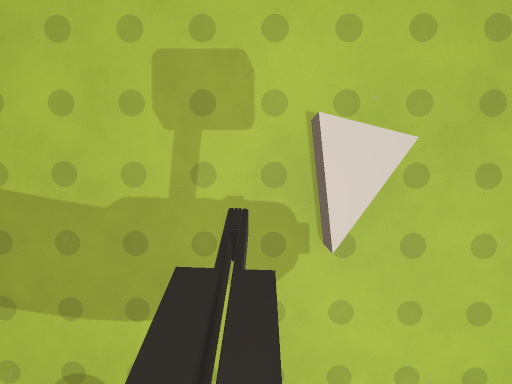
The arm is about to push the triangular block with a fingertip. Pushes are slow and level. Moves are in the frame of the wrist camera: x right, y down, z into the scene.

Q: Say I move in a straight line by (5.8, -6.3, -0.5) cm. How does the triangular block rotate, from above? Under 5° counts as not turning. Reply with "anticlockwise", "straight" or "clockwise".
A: clockwise

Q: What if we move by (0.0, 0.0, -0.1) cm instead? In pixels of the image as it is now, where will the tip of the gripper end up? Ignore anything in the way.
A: (238, 223)

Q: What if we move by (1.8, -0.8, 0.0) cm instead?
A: (272, 208)
